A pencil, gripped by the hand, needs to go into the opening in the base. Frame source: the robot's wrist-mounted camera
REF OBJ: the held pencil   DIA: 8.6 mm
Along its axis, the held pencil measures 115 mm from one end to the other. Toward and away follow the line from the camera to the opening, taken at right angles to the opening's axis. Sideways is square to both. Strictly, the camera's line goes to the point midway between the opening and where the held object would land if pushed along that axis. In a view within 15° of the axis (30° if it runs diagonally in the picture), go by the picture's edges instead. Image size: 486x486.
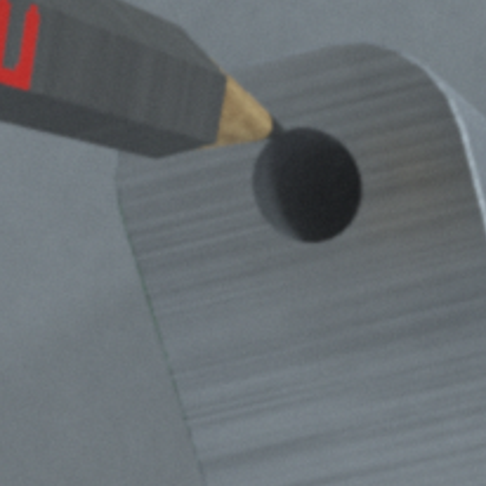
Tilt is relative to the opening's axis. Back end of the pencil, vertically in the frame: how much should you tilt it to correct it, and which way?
4°, up
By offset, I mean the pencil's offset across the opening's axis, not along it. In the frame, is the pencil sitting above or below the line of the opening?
Above
